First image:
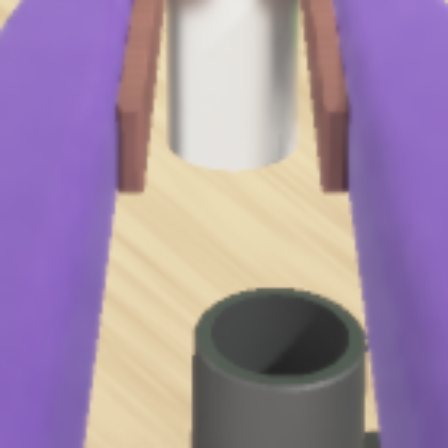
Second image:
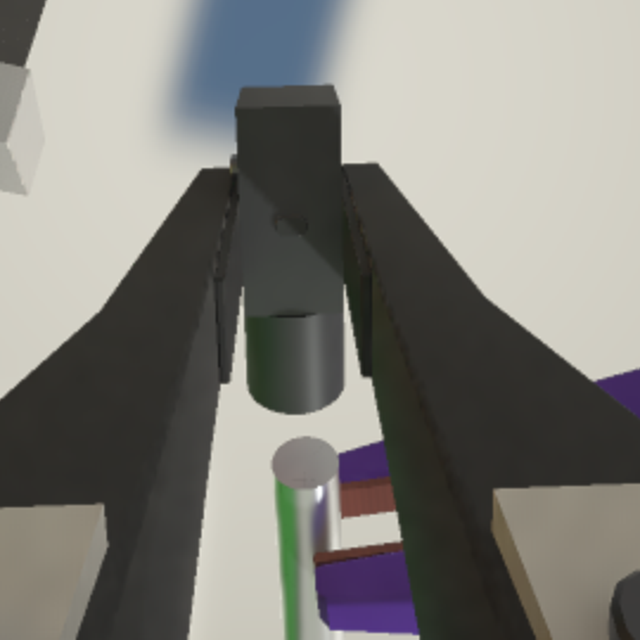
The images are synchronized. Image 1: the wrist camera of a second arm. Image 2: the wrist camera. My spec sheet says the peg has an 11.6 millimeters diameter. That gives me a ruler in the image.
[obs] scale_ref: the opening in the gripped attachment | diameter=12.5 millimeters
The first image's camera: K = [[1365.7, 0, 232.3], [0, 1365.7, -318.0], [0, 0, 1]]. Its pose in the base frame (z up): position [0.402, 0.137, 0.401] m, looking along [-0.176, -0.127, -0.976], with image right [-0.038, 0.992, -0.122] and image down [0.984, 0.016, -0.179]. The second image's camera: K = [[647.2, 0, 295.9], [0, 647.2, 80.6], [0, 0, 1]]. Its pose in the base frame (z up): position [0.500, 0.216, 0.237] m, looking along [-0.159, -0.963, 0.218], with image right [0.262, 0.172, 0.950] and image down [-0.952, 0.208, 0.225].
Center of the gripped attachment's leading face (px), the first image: [280, 333]
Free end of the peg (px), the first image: [233, 137]
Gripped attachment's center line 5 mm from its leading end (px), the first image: [278, 385]
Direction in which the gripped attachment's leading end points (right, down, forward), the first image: [0.02, -0.99, -0.12]
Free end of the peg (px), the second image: [305, 461]
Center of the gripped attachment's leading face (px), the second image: [296, 382]
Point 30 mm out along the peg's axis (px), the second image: [297, 305]
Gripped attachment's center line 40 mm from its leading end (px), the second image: [289, 140]
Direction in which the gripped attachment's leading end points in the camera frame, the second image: [0.03, 0.98, 0.19]
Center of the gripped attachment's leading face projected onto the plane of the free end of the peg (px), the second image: [301, 482]
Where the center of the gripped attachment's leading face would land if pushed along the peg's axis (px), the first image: [280, 133]

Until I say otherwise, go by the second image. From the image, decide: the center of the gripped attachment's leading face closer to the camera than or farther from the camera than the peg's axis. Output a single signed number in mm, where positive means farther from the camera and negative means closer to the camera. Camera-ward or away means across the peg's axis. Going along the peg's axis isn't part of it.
-4.2

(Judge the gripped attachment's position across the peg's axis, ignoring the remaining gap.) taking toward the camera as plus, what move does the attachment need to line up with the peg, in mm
-4.2 mm

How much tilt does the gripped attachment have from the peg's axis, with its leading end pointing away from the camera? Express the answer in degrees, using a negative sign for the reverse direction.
-1

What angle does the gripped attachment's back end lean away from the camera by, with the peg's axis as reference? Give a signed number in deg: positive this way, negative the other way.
+1

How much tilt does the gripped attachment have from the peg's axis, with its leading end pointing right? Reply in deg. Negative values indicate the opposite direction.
-1
